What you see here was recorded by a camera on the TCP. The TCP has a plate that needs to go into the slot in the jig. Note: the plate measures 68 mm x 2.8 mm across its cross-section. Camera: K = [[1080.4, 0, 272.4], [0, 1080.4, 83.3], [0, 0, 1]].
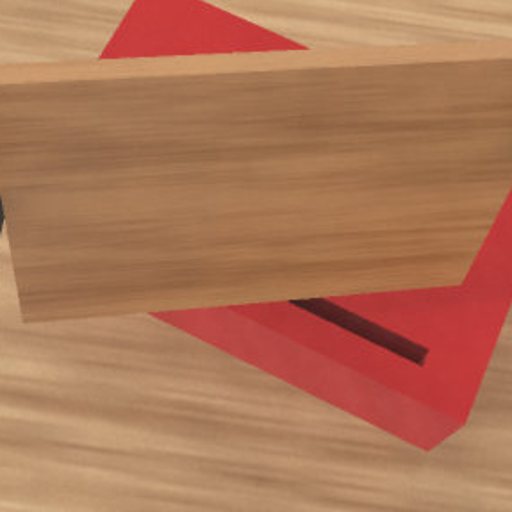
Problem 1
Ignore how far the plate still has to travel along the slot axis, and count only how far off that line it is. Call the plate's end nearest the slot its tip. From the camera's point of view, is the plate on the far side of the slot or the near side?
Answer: The near side
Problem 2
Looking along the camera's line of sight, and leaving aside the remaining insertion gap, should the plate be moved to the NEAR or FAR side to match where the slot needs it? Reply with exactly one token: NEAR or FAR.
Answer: FAR
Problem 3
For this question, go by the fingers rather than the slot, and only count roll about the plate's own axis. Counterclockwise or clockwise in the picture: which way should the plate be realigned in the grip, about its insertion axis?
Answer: clockwise
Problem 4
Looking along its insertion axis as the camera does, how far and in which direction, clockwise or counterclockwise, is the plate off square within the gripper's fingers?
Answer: It's 8° counterclockwise off square in the fingers.
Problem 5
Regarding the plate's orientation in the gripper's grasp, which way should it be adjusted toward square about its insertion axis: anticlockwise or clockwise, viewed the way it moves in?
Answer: Clockwise
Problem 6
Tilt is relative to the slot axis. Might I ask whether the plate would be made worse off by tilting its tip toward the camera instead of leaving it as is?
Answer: Yes
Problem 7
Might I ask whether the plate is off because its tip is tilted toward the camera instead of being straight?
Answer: Yes
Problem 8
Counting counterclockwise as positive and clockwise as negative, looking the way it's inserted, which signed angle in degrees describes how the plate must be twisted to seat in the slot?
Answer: -33°
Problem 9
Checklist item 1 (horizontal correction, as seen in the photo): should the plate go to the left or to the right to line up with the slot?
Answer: Left
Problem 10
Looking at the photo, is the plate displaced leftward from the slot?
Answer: No
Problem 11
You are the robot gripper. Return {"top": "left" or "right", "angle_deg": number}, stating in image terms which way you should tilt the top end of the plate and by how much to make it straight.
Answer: {"top": "left", "angle_deg": 2}
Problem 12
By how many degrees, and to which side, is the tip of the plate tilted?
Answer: 2° to the left
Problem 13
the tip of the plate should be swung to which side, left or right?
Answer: right
